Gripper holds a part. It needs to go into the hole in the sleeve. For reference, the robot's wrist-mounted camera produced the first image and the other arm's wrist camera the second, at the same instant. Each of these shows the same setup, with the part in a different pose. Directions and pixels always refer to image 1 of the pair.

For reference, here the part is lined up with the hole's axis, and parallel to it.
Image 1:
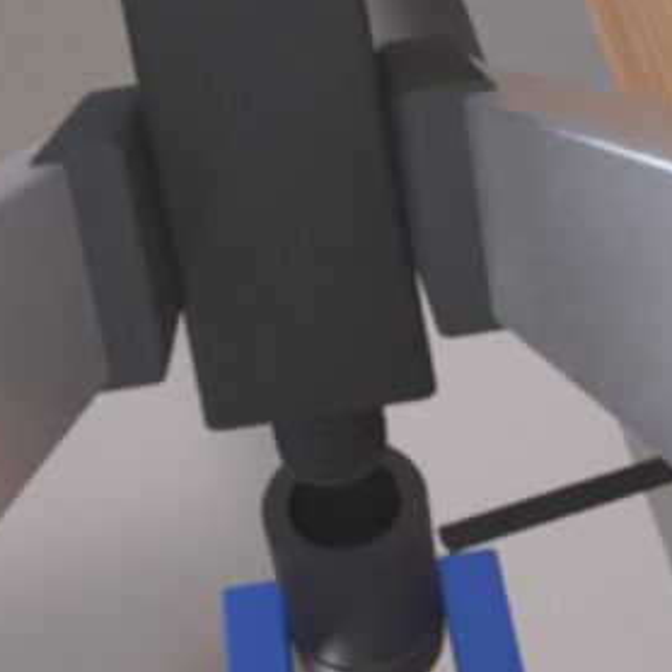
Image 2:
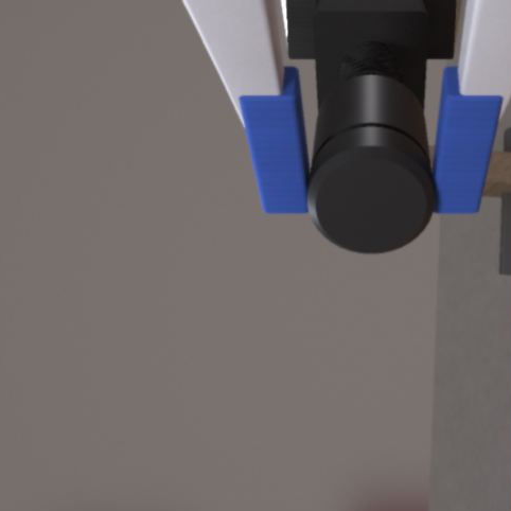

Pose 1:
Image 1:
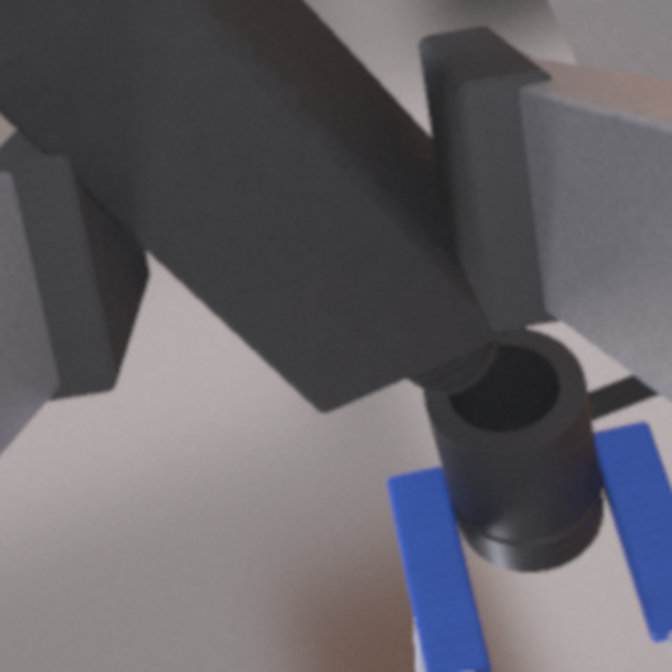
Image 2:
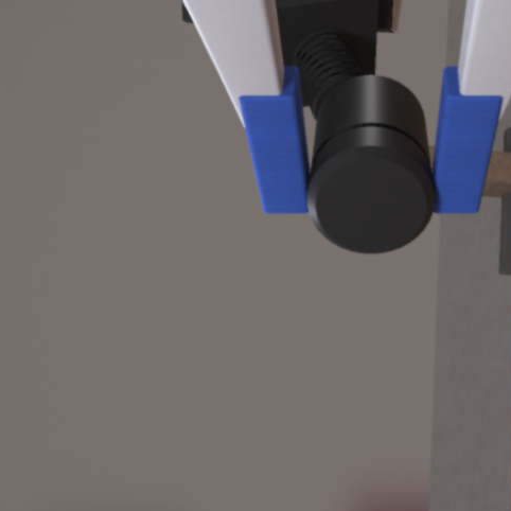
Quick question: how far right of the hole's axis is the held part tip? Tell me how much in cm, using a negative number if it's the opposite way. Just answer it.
-0.62

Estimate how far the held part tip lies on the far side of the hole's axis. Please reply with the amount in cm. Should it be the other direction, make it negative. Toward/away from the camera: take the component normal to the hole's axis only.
0.00

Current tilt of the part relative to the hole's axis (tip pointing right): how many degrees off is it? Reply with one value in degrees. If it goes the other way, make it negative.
+17

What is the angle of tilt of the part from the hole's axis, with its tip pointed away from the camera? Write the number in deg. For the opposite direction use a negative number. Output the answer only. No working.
+13
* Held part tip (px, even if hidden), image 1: (451, 345)
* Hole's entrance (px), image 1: (503, 387)
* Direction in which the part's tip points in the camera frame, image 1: [0.51, 0.54, 0.67]

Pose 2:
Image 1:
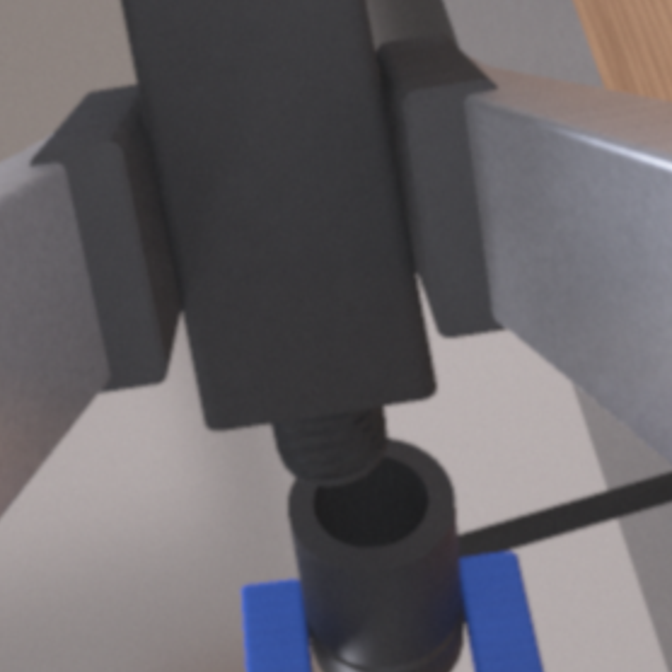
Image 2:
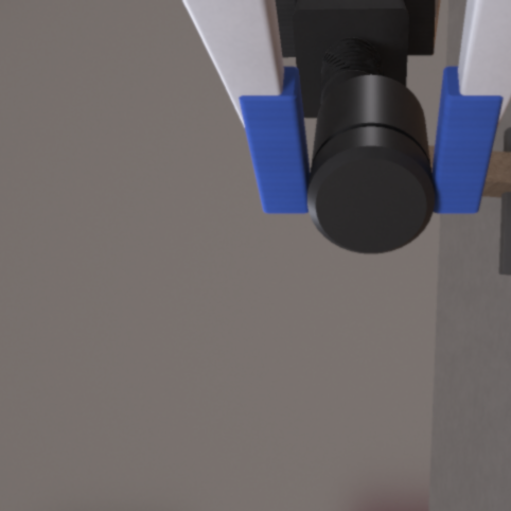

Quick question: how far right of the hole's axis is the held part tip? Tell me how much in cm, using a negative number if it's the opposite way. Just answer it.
-0.43

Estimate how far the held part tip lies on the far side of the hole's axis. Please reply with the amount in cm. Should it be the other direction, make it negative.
-0.02

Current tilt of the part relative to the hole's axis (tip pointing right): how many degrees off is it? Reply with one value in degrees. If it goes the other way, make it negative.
+2

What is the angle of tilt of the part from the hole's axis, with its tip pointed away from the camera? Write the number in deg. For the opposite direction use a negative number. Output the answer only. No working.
+1
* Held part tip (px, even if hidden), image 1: (333, 444)
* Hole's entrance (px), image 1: (370, 499)
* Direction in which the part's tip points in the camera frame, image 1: [0.16, 0.84, 0.52]
